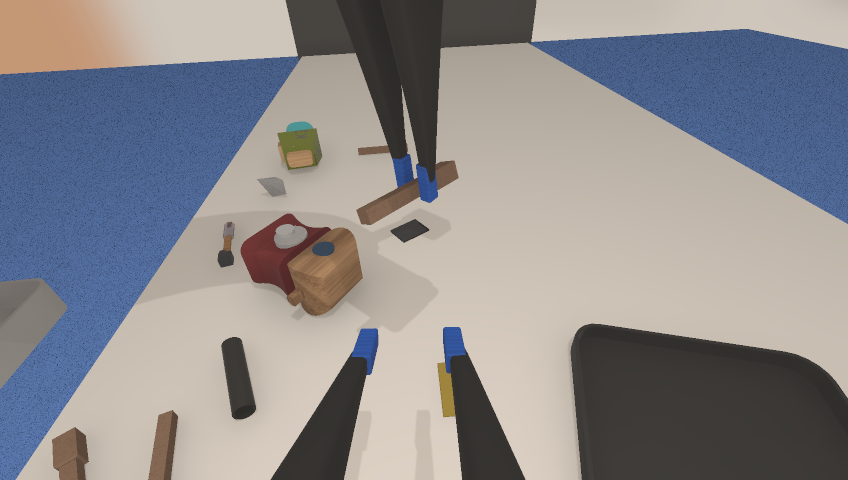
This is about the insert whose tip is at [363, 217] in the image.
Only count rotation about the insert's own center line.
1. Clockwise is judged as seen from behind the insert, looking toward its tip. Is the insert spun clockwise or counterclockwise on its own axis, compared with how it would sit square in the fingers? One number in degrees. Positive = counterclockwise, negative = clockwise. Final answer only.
-18
